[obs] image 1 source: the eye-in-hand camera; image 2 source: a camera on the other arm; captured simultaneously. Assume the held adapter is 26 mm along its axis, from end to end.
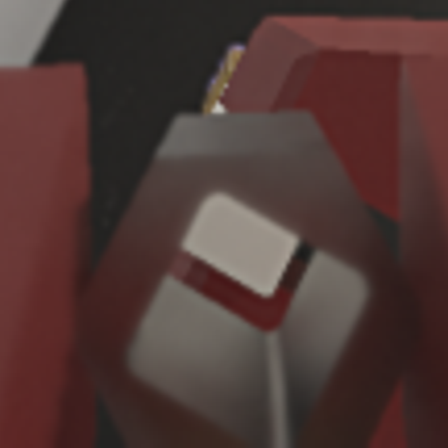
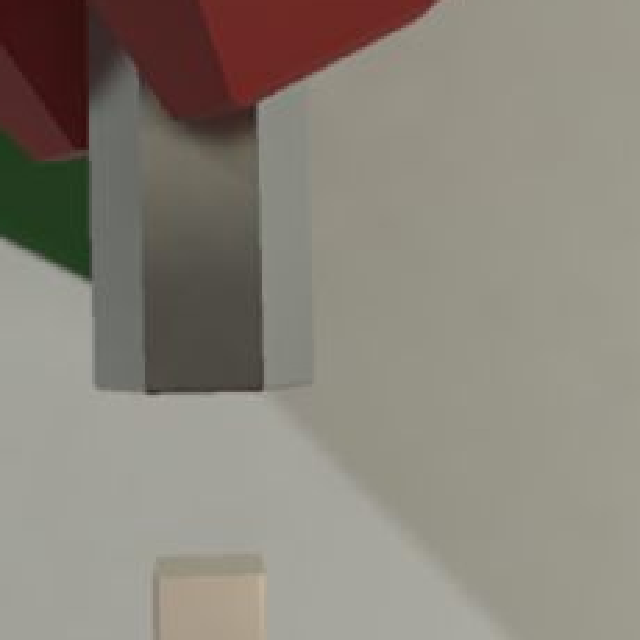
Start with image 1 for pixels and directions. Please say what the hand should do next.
It's lined up and straight, so guide it straight on.
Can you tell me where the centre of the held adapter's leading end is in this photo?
(246, 235)
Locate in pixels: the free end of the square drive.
(246, 212)
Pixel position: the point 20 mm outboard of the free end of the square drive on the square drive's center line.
(247, 263)
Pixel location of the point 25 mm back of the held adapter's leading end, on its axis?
(247, 320)
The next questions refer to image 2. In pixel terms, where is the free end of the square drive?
(208, 565)
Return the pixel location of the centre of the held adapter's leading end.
(204, 387)
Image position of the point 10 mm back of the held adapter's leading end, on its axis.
(200, 219)
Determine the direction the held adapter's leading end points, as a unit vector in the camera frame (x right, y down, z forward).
[0.02, 1.00, -0.05]
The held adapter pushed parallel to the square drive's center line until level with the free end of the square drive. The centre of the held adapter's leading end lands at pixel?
(208, 564)
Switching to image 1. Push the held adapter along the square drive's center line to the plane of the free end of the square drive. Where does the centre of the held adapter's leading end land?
(245, 212)
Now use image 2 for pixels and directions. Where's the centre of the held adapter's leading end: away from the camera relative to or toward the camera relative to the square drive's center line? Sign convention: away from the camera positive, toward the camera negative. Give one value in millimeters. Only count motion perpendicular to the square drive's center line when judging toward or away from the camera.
+0.1
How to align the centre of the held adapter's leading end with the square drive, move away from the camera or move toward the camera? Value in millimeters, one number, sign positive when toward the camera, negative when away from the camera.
+0.1
